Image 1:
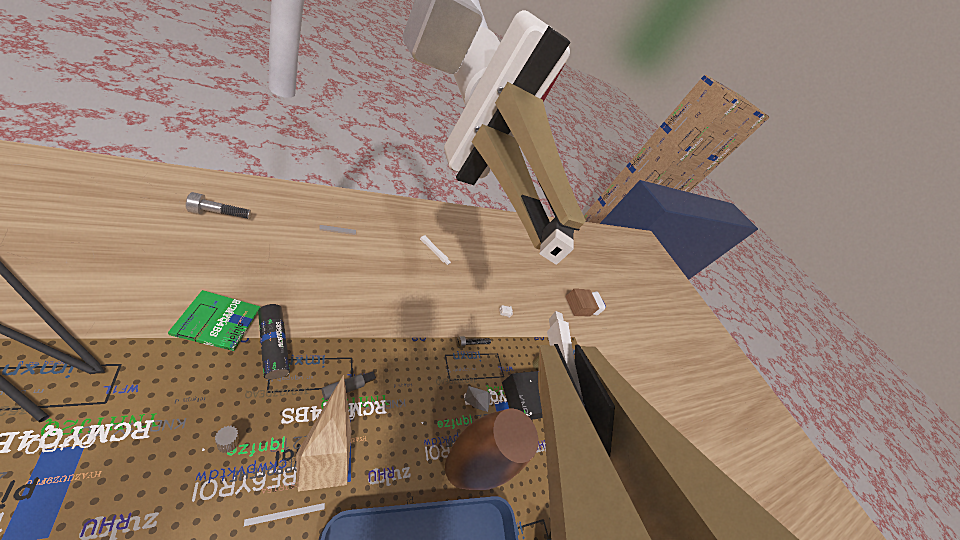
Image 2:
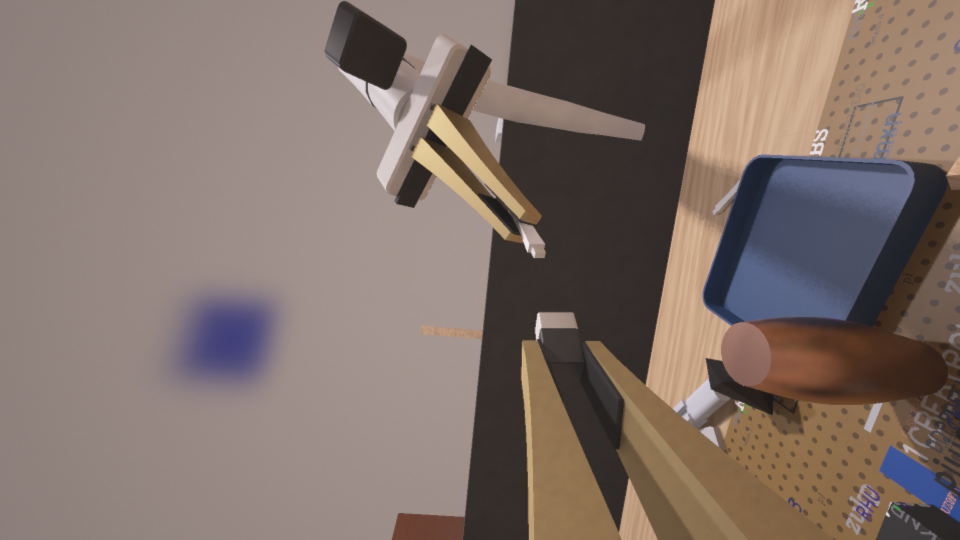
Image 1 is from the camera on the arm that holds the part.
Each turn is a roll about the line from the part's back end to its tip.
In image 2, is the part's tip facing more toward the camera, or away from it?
Toward
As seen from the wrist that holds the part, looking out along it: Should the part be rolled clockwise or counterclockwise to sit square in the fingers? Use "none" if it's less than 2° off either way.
Counterclockwise
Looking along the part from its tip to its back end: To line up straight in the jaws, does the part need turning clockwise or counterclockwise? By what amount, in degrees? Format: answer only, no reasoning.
Clockwise, 26°
